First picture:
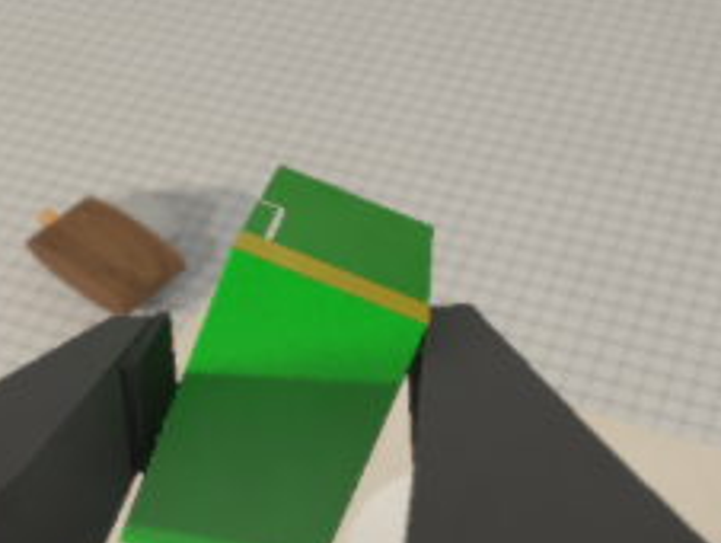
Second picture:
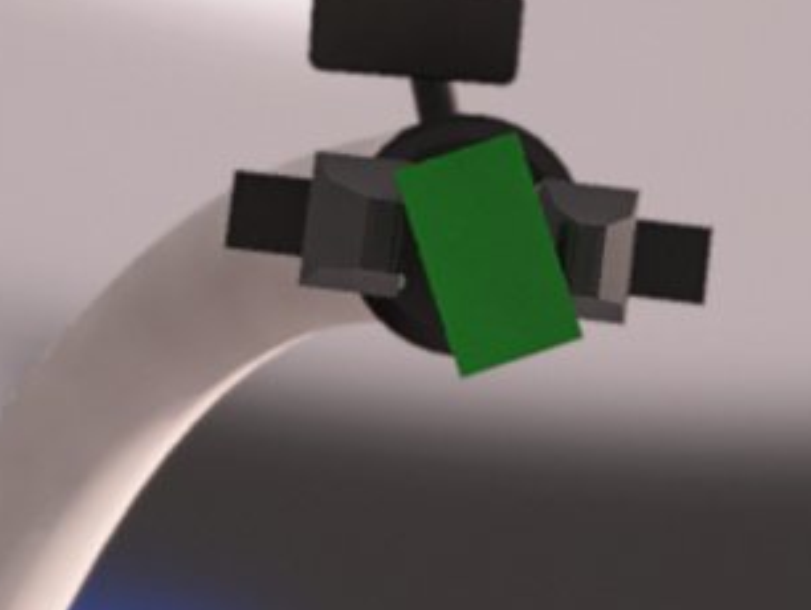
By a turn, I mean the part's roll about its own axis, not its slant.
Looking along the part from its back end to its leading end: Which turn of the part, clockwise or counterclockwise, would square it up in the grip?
Counterclockwise
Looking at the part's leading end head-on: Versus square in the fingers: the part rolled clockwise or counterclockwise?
Counterclockwise
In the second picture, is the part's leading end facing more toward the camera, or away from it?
Toward
